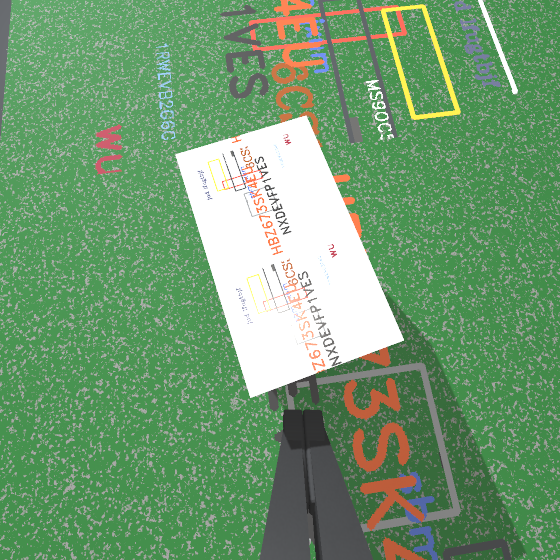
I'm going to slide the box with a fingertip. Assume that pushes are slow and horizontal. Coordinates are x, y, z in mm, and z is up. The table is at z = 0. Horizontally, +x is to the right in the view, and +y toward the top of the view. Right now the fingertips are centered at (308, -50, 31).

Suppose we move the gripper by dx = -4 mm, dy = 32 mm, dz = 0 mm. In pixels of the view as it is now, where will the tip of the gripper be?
(293, 342)

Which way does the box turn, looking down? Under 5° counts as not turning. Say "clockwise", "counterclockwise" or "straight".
straight
